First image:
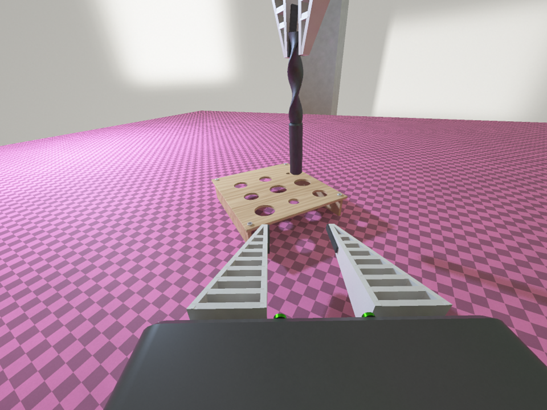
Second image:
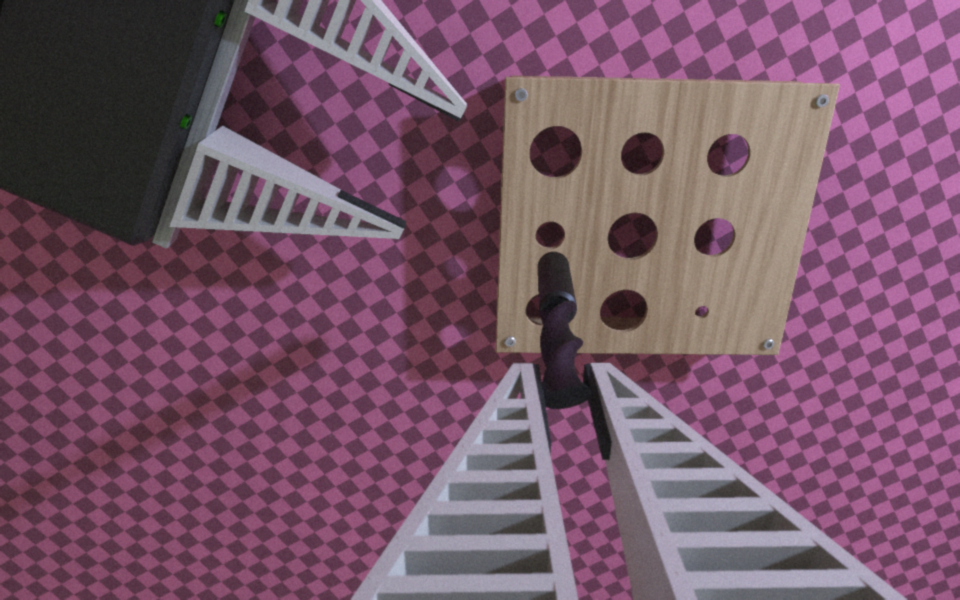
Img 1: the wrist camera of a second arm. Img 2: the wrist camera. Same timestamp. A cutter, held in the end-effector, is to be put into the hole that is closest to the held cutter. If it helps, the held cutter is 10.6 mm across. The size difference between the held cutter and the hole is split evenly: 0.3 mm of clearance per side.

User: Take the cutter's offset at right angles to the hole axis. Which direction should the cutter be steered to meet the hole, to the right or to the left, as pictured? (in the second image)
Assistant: It should be steered to the right.
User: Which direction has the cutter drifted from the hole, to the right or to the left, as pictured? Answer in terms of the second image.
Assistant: It has drifted to the left.
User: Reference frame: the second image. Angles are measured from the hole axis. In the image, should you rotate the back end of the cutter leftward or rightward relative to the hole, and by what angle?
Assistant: Rightward, 3°
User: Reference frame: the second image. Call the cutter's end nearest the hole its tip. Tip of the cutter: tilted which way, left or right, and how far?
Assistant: 3° to the right
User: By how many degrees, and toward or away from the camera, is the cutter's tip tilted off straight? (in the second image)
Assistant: 7 degrees, away from the camera.
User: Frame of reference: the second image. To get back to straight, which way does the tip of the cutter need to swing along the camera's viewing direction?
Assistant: Toward the camera
